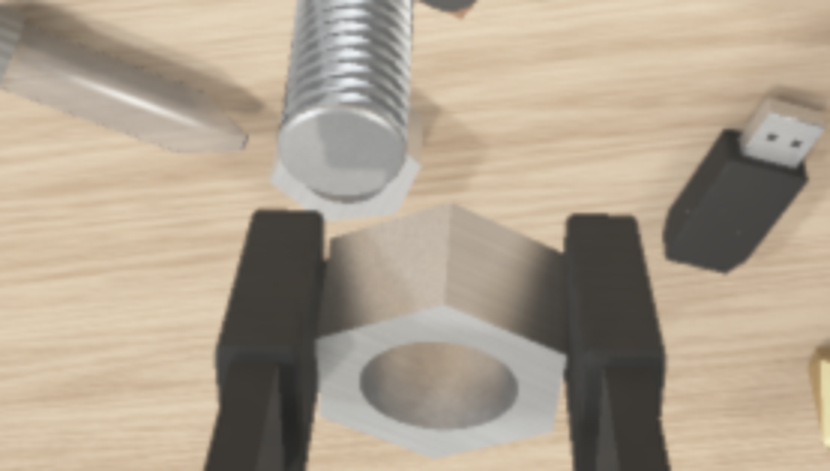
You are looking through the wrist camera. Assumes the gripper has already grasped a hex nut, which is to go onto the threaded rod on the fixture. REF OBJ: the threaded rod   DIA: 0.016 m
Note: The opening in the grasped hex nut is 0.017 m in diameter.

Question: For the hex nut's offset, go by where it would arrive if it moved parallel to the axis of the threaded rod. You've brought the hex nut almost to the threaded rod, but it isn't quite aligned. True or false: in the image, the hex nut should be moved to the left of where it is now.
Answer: True

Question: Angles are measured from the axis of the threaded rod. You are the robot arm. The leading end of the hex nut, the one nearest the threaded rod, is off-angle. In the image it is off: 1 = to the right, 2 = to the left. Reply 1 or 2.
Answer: 1

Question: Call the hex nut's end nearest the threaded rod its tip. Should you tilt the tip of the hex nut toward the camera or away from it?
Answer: away

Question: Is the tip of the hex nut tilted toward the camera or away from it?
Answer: toward
